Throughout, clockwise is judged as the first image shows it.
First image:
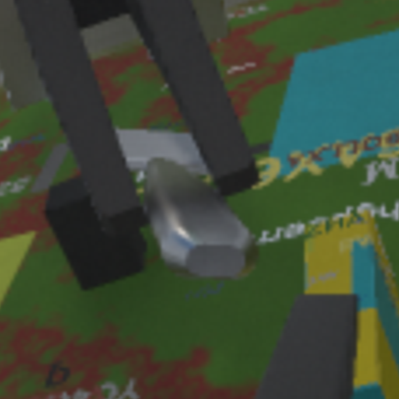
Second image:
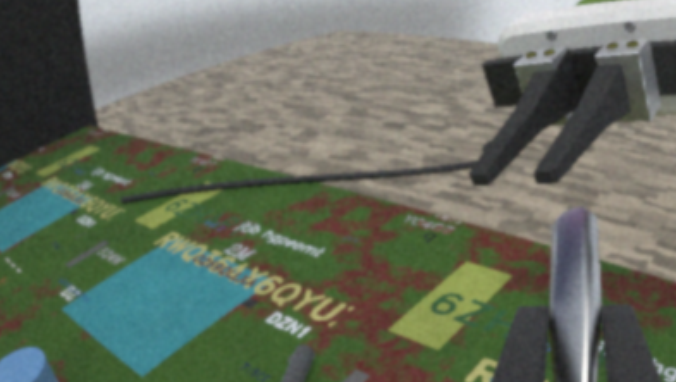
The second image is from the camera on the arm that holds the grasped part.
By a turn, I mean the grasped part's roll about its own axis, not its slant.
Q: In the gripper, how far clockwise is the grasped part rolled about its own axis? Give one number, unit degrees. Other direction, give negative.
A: 23
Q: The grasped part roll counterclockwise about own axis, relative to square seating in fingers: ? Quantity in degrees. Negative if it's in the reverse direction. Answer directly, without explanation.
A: -23
